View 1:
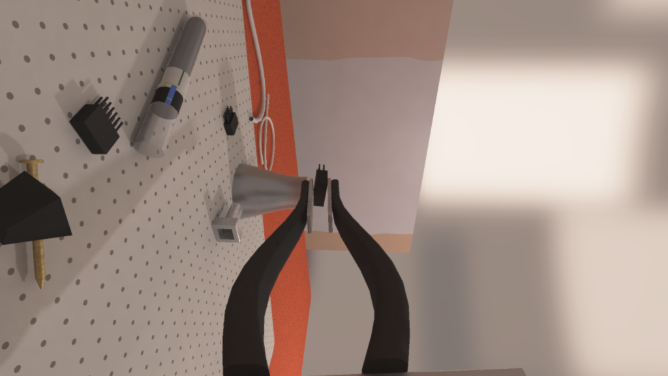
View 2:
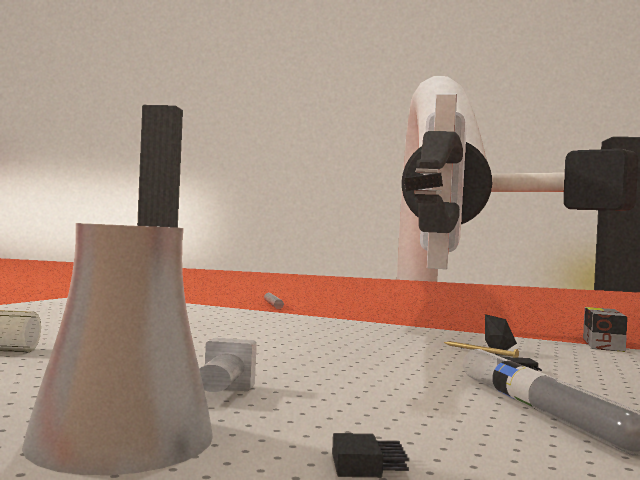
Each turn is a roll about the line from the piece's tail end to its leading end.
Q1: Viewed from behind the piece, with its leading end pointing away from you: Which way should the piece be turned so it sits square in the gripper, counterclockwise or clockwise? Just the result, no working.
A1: Counterclockwise

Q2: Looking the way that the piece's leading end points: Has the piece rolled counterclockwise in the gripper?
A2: No

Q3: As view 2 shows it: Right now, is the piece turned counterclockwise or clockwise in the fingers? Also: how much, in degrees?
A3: Counterclockwise, 10.0°
